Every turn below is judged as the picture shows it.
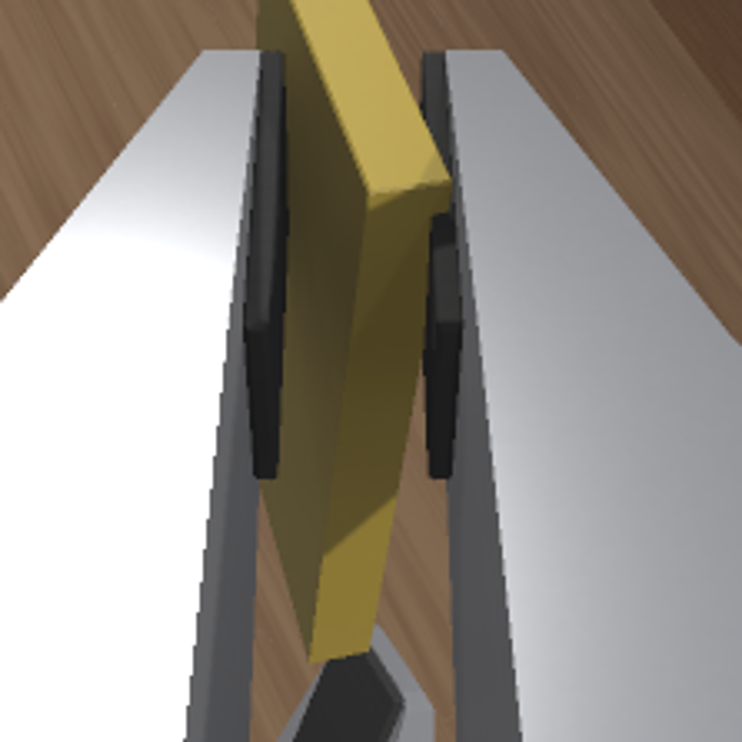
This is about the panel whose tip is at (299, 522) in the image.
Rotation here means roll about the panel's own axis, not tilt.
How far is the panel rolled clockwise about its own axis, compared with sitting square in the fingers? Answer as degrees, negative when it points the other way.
-16
